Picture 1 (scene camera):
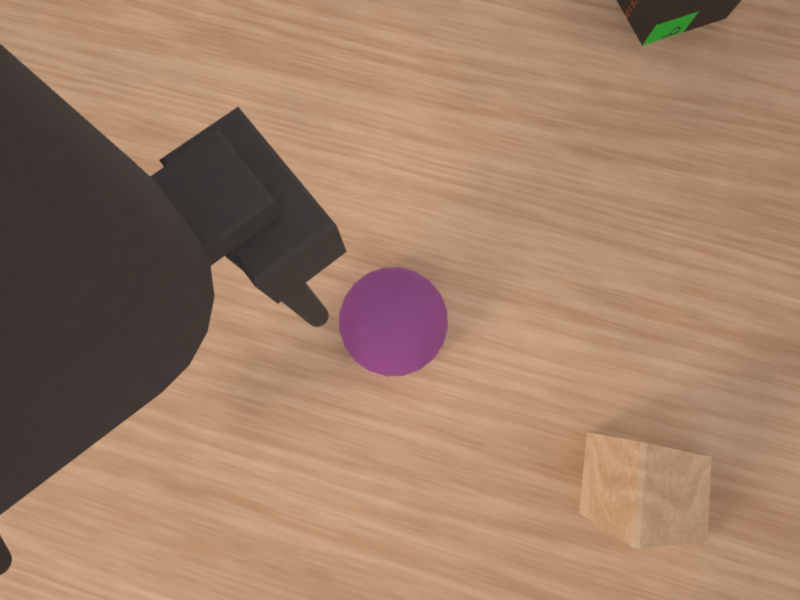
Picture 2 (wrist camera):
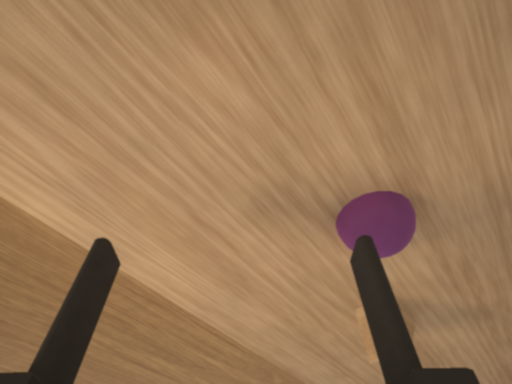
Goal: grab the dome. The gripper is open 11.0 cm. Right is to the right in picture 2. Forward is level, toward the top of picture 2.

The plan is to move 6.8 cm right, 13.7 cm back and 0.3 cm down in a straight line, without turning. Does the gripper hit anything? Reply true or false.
true
